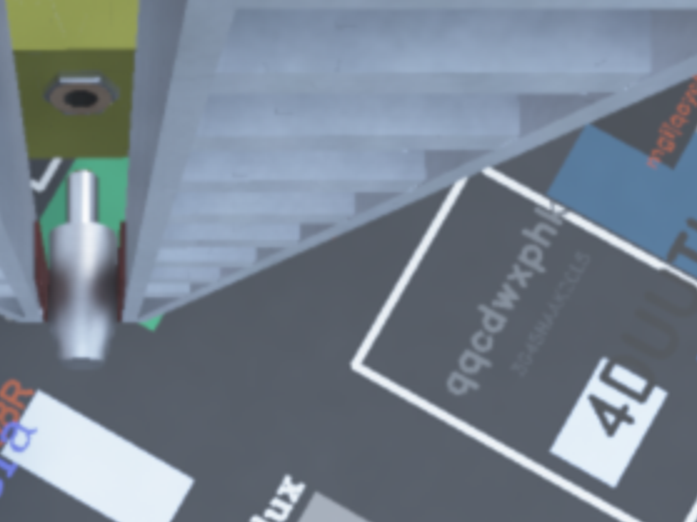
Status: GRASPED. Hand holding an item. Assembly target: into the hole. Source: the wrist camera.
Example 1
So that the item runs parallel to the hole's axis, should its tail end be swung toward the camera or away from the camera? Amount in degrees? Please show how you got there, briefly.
If it were straight, the item would be seen about 66° from end-on
It's seen about 63° from end-on
Its tail end leans 66 - 63 = 3° toward the camera, so its tip points away from the camera
=> 3 degrees away

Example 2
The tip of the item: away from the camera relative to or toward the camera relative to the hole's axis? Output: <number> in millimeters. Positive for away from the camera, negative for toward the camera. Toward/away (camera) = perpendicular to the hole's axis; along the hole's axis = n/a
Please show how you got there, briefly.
Tip at (82, 174), hole at (80, 98)
Gap along the axis ≈ 9.6 mm
Pushed straight in, it lands at (82, 119)
Its miss has a component of 21.1 px away from the camera
Scale that way ≈ 3.03 px/mm
Offset = 21.1 / 3.03 = 7.0 mm
=> +7.0

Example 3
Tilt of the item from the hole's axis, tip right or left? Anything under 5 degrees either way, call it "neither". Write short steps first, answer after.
Tip at (82, 174)
30 mm back along its center line: (82, 346)
If it were straight, that would be at (83, 349)
The difference has a component of 0.9 px left
At about 5.99 px/mm, that's 0.9 / 5.99 = 0.2 mm
Its tail end leans asin(0.2 / 30) = 0° that way
=> neither
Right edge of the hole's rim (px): (98, 98)
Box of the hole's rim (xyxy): [63, 89, 98, 107]
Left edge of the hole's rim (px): (63, 98)
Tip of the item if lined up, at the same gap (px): (80, 156)
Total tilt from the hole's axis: 3 degrees
